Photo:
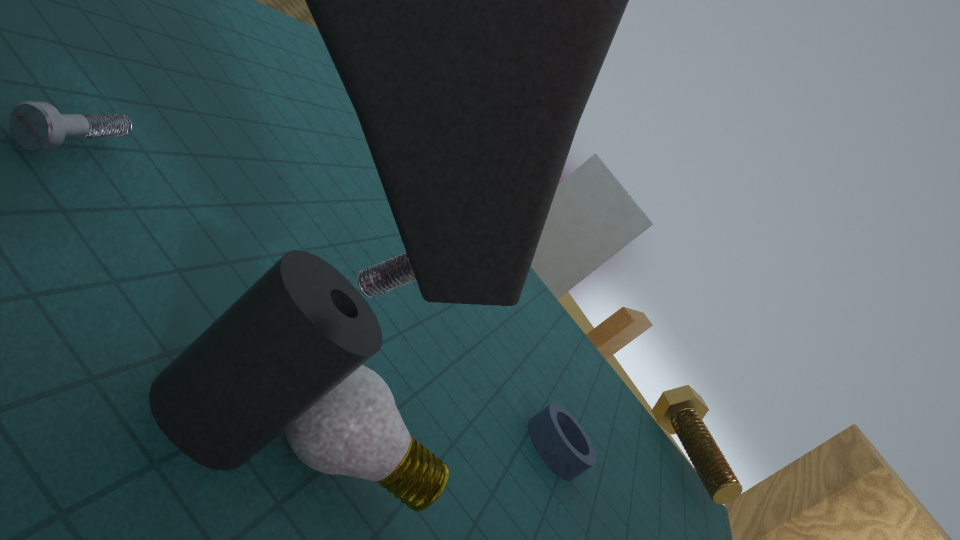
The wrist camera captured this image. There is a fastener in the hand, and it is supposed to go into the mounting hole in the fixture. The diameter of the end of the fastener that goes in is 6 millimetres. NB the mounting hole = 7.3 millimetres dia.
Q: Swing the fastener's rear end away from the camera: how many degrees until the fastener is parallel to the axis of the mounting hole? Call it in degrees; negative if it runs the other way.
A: 7
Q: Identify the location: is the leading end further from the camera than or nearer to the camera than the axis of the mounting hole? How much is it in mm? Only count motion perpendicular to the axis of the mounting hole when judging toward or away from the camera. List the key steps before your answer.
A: Leading end at (365, 284), mounting hole at (344, 303)
Gap along the axis ≈ 6.1 mm
Pushed straight in, it lands at (344, 302)
Its miss has a component of 0.5 px further from the camera
Scale that way ≈ 2.26 px/mm
Offset = 0.5 / 2.26 = 0.2 mm
So: 0.2 mm further
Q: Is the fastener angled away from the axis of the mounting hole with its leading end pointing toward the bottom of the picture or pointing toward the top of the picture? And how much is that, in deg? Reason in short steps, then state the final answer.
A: Leading end at (365, 284)
10 mm back along its center line: (407, 267)
If it were straight, that would be at (400, 252)
The difference has a component of 15.8 px toward the bottom of the picture
At about 5.17 px/mm, that's 15.8 / 5.17 = 3.1 mm
Its rear end leans asin(3.1 / 10) = 18° that way, so its leading end points toward the top of the picture
So: 18 degrees up
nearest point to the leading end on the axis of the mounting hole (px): (365, 284)
